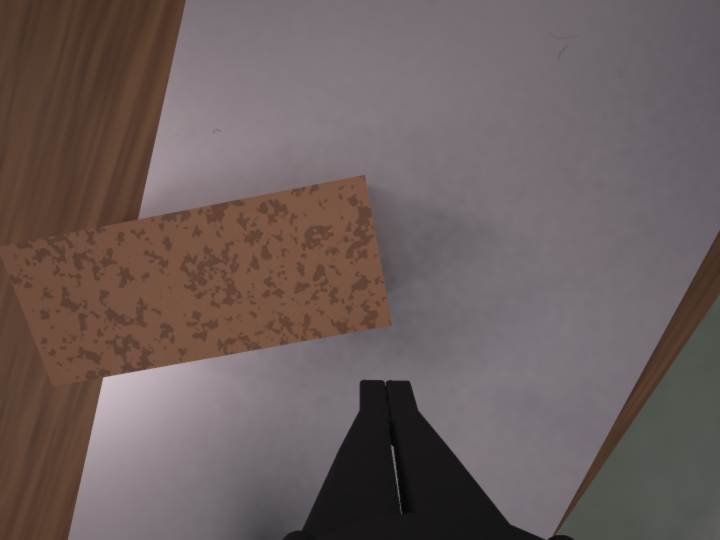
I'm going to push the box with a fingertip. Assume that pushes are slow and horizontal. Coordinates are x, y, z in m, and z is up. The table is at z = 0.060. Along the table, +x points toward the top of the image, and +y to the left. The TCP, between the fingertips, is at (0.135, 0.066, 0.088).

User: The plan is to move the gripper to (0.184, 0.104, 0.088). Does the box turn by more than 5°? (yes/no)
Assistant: yes

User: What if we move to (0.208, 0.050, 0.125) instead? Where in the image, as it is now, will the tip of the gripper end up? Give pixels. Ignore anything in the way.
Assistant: (479, 167)

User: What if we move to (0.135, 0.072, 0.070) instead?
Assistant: (367, 368)

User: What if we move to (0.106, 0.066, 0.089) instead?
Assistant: (383, 465)
